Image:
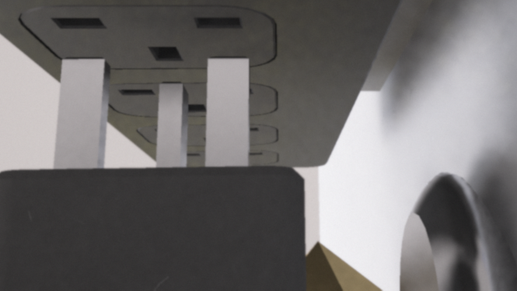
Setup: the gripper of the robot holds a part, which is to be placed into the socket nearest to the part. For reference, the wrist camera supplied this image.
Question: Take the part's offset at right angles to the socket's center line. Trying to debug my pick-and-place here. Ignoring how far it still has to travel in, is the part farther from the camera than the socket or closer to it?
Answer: Closer
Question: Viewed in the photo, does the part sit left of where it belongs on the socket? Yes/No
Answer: No
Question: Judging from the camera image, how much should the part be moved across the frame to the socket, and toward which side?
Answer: 1.7 mm toward the left
